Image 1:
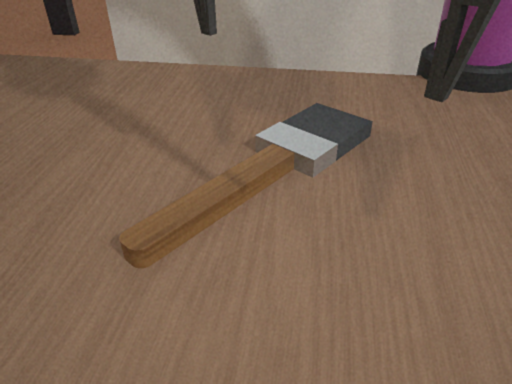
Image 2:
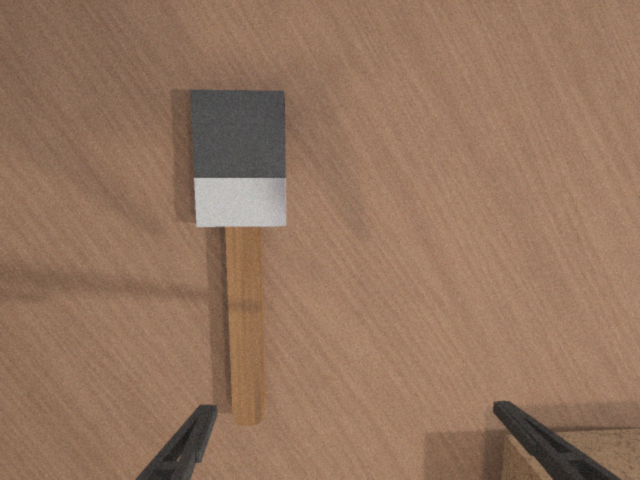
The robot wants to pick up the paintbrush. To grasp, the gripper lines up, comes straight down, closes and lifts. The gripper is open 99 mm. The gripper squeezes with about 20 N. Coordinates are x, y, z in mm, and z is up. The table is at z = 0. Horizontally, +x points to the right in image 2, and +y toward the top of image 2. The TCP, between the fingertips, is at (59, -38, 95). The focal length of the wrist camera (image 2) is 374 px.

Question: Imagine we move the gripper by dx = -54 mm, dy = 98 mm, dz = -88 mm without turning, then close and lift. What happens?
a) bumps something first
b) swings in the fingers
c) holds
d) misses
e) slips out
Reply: c

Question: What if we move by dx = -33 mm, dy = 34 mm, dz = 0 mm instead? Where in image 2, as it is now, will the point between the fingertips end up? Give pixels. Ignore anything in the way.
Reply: (264, 317)

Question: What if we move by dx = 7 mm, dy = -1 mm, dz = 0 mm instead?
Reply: (377, 409)

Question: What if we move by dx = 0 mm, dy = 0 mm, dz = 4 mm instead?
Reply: (360, 415)

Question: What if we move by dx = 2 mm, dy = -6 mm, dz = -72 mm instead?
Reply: (341, 340)
